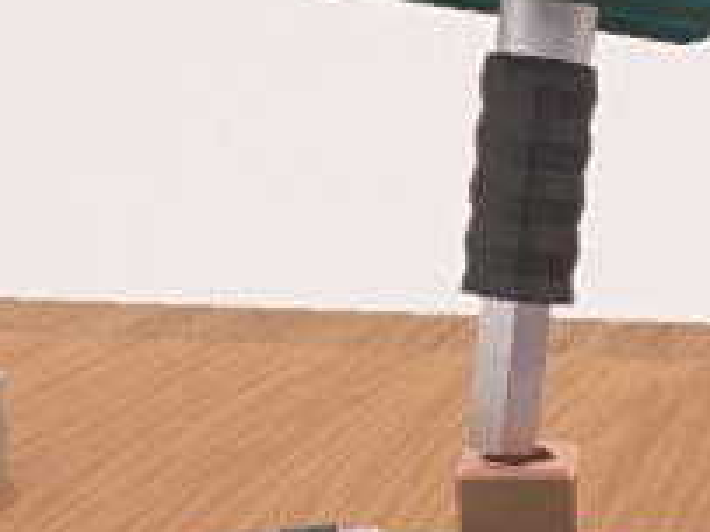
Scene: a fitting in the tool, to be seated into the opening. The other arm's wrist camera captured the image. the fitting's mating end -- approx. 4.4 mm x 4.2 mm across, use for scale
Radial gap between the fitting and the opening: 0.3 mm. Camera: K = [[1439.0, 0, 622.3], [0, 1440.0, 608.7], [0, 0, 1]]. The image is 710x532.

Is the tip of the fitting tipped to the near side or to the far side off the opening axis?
Near side
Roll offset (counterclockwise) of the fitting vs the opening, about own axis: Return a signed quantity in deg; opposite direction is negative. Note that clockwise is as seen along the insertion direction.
0.8
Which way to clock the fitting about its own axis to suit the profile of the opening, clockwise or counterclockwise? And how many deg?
Clockwise, 0.8°
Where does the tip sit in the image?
(501, 449)
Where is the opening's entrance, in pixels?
(518, 455)
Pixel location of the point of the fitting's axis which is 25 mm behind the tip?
(544, 43)
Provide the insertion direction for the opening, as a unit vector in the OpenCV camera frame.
[0.00, 0.93, 0.36]
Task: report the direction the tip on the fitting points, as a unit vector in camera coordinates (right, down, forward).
[-0.13, 0.95, 0.29]
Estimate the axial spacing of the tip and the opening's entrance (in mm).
0 mm
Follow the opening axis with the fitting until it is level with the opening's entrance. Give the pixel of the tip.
(501, 455)
